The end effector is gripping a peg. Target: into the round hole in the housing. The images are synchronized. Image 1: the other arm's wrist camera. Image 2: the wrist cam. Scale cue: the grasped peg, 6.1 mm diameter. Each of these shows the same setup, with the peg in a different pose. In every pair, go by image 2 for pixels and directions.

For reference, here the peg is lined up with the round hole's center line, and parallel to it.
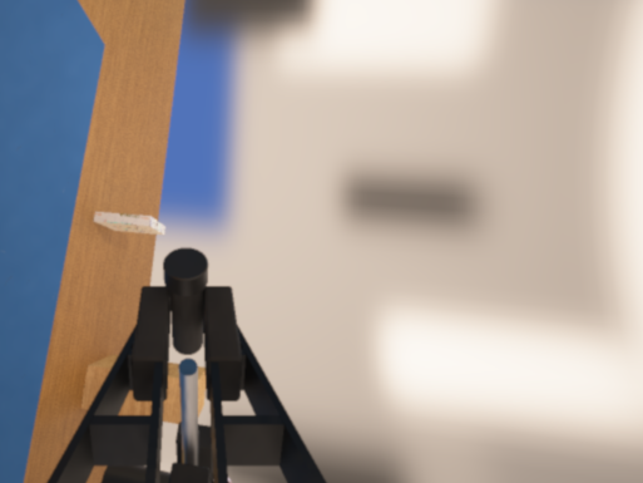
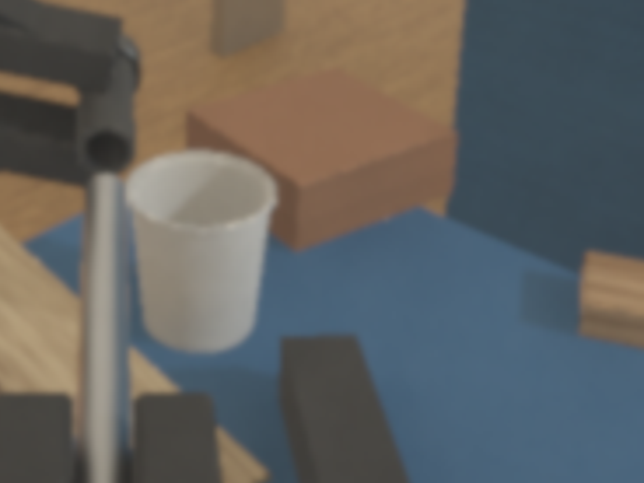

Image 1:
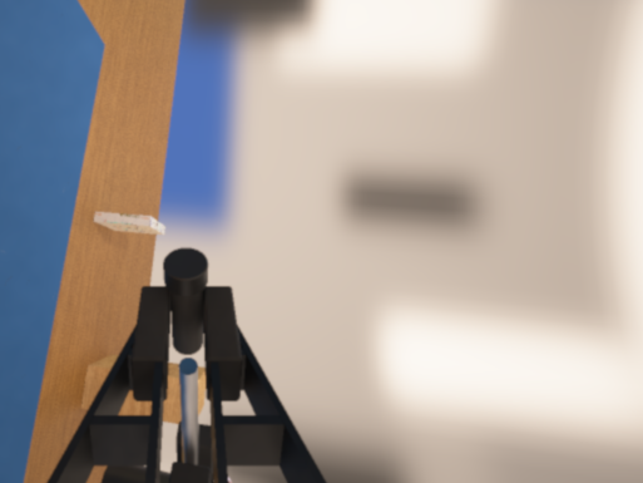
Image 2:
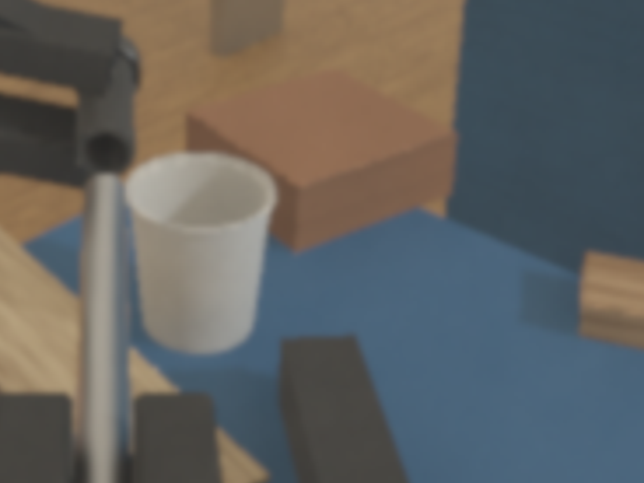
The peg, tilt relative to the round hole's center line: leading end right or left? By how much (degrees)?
0°
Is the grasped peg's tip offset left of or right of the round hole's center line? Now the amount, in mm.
Left, 0.1 mm
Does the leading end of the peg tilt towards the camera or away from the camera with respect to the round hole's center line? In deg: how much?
0°
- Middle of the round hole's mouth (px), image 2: (105, 153)

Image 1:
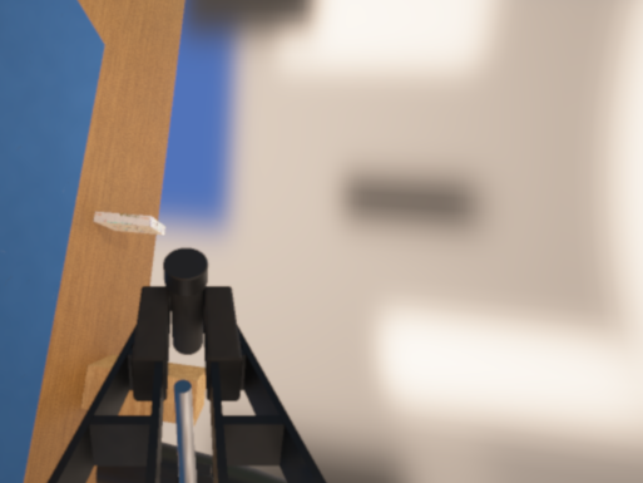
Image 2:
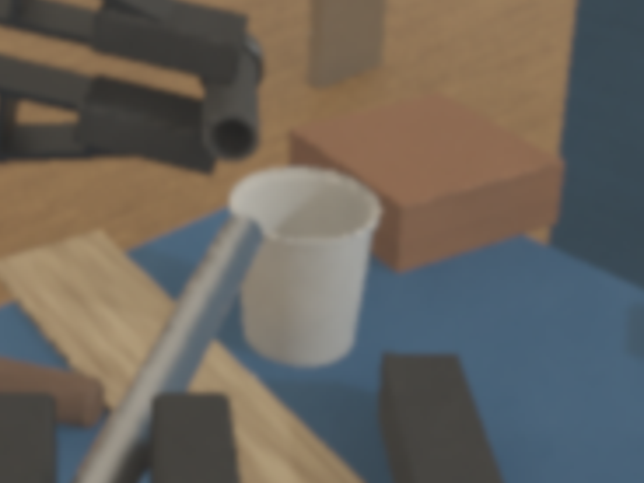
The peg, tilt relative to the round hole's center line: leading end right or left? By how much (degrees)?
Right, 15°
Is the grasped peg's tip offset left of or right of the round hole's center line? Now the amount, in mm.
Right, 1.3 mm
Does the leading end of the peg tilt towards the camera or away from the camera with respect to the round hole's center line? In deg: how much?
Away, 5°
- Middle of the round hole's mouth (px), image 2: (231, 138)
